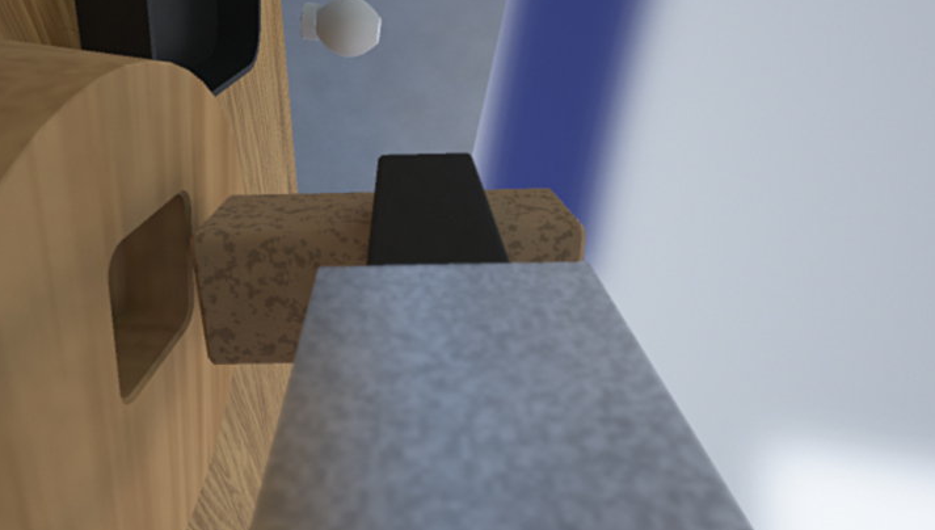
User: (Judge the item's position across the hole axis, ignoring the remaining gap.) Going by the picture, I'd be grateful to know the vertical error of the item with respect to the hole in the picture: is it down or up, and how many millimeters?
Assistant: Up, 5.4 mm

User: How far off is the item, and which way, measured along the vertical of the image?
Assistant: 5.4 mm toward the top

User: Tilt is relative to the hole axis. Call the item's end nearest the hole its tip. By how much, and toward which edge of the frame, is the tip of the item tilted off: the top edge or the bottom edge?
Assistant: 10° toward the bottom edge

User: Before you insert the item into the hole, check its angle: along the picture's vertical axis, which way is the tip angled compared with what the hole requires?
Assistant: Down

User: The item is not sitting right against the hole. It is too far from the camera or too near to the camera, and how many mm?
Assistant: Too far from the camera, by 8.0 mm.
